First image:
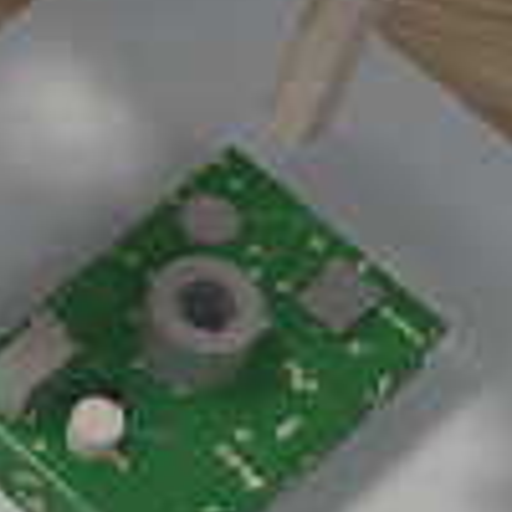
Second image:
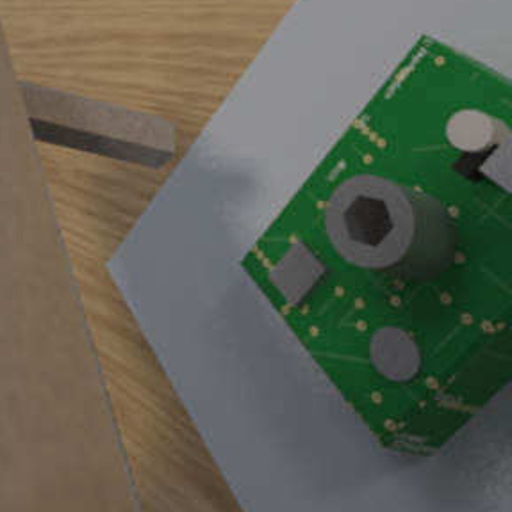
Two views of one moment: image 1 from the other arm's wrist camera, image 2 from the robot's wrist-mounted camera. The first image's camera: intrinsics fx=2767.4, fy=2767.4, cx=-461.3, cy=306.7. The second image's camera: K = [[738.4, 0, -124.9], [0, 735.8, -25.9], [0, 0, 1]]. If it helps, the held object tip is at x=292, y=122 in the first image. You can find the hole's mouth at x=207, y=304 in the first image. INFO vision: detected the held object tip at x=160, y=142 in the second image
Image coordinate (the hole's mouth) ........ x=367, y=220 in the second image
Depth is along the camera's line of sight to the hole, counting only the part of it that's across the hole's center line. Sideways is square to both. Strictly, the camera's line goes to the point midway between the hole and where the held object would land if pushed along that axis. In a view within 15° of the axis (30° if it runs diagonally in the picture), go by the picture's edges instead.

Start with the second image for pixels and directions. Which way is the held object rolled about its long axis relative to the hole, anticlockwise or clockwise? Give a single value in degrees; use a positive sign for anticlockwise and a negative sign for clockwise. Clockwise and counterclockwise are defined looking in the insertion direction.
-14

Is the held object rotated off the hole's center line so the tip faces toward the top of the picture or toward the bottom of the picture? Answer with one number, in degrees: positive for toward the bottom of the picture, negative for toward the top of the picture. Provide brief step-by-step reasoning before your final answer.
Tip at x=160, y=142
10 mm back along its center line: x=100, y=127
If it were straight, that would be at x=101, y=123
The difference has a component of 4.3 px toward the bottom of the picture
At about 7.6 px/mm, that's 4.3 / 7.6 = 0.6 mm
Its tail end leans asin(0.6 / 10) = 3° that way, so its tip points toward the top of the picture
=> -3
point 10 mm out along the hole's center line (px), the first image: x=227, y=261
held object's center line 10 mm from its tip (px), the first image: x=318, y=65
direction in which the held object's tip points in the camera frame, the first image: [-0.04, 0.55, 0.84]
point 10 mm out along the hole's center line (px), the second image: x=320, y=205
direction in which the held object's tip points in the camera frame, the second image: [0.91, 0.27, 0.32]
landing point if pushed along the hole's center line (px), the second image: x=371, y=211
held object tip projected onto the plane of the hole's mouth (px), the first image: x=201, y=313
